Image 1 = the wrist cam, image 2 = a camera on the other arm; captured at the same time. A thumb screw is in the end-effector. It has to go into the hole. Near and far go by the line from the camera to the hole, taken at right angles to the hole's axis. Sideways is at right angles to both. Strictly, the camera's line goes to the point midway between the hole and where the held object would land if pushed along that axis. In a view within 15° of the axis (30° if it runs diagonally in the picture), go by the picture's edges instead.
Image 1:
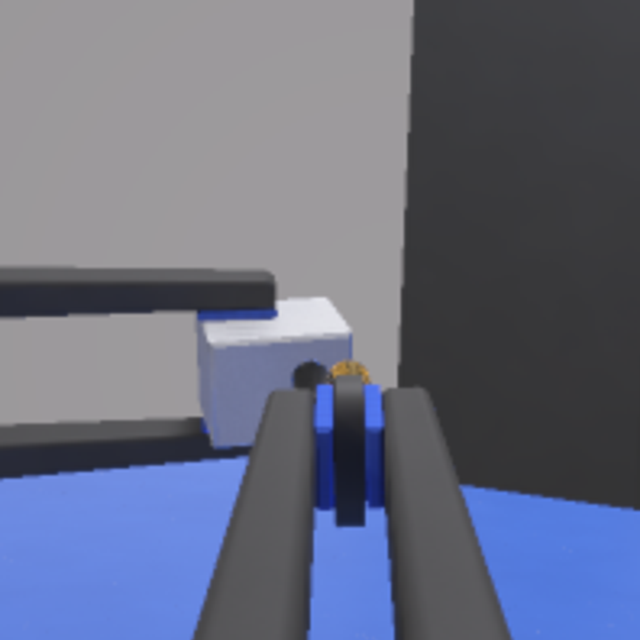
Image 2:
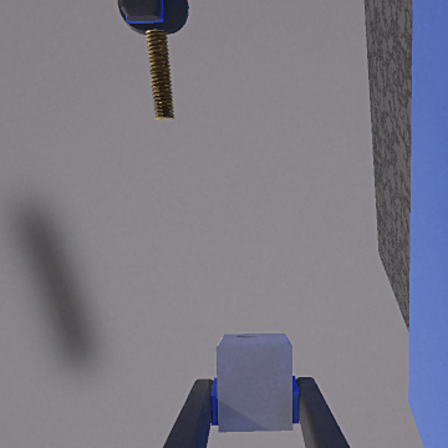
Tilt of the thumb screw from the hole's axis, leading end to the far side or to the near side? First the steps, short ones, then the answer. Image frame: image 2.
Leading end at (164, 119)
20 mm back along its center line: (156, 38)
If it were straight, that would be at (161, 44)
The difference has a component of 7.2 px to the near side
At about 1.75 px/mm, that's 7.2 / 1.75 = 4.1 mm
Its rear end leans asin(4.1 / 20) = 12° that way, so its leading end points to the far side
=> Far side
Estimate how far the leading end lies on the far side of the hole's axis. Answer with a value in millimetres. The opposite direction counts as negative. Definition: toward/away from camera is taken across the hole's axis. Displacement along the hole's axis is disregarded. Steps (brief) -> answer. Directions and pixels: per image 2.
Image 2: leading end at (164, 119), hole at (247, 336)
Image 1: leading end at (348, 379), hole at (310, 378)
Let g be the gap along the axis, d the offset away from image 2's camera, and s the offset to the right in image 2
s ≈ -22.8 mm
In image 2 it looks 62.4 mm out along the axis: 0.99 g + 0.11 d + 0.01 s = 62.4
In image 1 it looks 4.5 mm across the axis (right is positive): 0.93 d - 0.37 s = 4.5
Solving: g = 63.7 mm, d = -4.2 mm
=> -4.2
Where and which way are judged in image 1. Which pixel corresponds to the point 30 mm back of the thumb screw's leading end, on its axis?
(349, 458)
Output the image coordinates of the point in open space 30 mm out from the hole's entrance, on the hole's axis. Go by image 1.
(343, 436)
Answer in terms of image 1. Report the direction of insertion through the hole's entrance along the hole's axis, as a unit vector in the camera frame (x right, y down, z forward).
[-0.25, -0.29, 0.92]
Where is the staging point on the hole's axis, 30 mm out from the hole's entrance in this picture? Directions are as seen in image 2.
(245, 239)
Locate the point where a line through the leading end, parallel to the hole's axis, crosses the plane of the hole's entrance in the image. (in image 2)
(173, 339)
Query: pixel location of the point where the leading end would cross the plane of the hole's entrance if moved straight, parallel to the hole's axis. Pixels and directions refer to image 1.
(275, 267)
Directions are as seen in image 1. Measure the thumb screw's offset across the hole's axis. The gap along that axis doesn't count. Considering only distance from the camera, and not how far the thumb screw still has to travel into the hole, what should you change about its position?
Move it farther from the camera
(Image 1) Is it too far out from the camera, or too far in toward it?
Too far in toward the camera, 22.6 mm.
